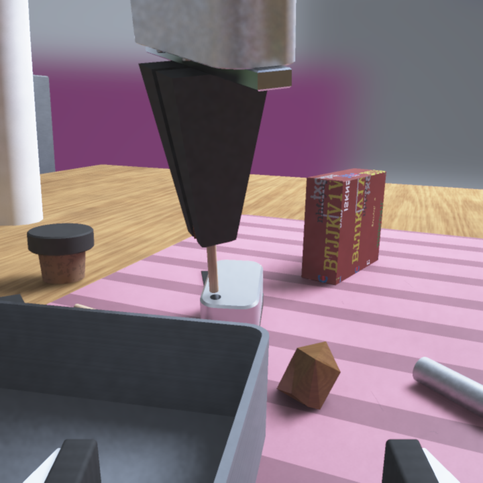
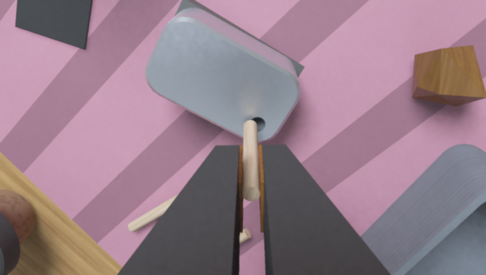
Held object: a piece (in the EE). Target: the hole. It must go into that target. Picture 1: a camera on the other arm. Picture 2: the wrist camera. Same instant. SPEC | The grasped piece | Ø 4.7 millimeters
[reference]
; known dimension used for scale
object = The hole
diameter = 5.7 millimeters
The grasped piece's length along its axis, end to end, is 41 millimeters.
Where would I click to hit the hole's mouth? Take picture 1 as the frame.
(215, 296)
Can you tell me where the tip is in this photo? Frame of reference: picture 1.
(214, 290)
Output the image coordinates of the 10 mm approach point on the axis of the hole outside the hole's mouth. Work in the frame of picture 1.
(215, 279)
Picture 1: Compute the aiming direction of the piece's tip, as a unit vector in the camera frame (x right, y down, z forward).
[0.03, 0.90, 0.44]
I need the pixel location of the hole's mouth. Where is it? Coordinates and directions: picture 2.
(257, 124)
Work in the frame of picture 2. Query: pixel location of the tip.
(250, 126)
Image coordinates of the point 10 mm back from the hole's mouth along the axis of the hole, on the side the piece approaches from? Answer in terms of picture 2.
(257, 136)
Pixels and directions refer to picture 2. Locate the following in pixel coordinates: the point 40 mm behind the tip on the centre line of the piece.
(251, 191)
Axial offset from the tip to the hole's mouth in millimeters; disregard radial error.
2.3 mm
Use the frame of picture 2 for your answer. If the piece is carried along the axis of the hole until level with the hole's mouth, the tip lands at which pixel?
(250, 123)
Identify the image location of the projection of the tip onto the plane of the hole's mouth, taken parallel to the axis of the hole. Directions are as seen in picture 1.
(214, 294)
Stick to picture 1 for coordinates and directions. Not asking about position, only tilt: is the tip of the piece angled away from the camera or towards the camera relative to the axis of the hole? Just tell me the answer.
Away
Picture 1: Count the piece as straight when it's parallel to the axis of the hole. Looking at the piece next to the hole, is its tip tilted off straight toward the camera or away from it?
Its tip is tilted off away from the camera.
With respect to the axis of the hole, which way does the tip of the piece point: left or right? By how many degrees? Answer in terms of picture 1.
Right, 2°
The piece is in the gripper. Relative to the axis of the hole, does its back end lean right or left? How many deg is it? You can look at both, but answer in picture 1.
Left, 2°
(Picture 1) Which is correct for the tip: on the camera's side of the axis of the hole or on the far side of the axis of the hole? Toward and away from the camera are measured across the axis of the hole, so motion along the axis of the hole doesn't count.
Far side
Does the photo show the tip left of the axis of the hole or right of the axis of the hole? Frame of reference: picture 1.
Left
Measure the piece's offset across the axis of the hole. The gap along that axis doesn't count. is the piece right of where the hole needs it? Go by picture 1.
no
